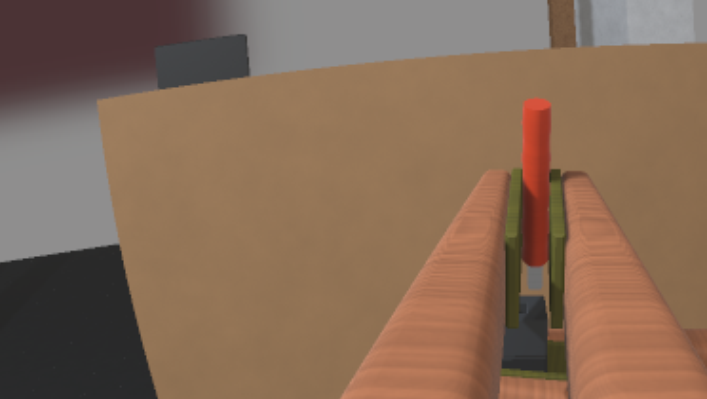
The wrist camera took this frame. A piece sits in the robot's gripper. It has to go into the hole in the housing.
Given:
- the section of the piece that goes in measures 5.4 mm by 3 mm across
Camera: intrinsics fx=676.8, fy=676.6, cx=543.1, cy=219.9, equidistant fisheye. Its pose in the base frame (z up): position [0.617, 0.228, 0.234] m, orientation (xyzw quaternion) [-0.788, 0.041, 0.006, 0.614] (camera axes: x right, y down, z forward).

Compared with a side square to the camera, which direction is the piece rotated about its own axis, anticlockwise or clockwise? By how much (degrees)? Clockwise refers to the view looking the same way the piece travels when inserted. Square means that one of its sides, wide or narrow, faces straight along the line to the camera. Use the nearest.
Can't tell exactly from this view: probably between 5 degrees clockwise and 29 degrees anticlockwise. A closer look or another angle would help.
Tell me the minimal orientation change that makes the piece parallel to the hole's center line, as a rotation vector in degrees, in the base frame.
[-9, 0, 1]
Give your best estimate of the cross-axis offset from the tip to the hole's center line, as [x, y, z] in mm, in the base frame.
[-3.3, -2.2, 0.2]
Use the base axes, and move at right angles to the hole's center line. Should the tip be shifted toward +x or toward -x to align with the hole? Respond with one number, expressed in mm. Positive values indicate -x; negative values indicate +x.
3.3
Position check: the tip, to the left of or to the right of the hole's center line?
right
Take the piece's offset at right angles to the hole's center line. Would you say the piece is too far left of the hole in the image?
No
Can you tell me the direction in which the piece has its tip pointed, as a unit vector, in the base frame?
[-0.07, 0.18, -0.98]
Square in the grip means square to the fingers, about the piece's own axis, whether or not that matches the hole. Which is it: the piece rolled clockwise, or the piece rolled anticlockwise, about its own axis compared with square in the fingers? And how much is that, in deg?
Unclear from this view: probably between 4 degrees clockwise and 30 degrees anticlockwise. I'd look again from closer, or from another side.
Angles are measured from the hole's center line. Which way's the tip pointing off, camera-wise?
Away from the camera.
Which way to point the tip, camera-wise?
Toward the camera.
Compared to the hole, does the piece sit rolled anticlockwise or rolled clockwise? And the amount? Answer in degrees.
Can't tell exactly from this view: somewhere between 23 degrees clockwise and 11 degrees anticlockwise. I'd look again from closer, or from another side.
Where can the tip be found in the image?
(534,284)
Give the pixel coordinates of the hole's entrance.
(519,307)
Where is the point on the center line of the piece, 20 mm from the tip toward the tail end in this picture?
(535,193)
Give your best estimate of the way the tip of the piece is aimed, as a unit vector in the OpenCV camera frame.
[-0.02, 0.91, 0.41]
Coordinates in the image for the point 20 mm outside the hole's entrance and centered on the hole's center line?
(518,212)
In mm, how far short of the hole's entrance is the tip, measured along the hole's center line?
4.1 mm
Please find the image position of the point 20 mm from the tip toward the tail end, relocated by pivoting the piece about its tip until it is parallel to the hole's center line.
(534,188)
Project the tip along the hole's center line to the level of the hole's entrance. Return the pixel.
(534,303)
